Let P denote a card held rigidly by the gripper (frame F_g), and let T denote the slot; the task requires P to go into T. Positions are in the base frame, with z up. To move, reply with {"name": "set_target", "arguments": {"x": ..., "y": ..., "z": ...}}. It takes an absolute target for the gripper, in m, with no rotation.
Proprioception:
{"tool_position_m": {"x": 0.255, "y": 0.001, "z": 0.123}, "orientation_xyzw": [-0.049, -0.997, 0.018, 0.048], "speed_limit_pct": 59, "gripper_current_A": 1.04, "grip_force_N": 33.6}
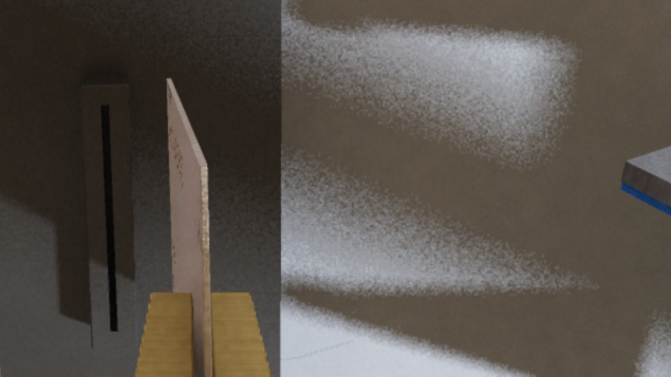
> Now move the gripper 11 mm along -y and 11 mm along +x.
{"name": "set_target", "arguments": {"x": 0.266, "y": -0.010, "z": 0.123}}
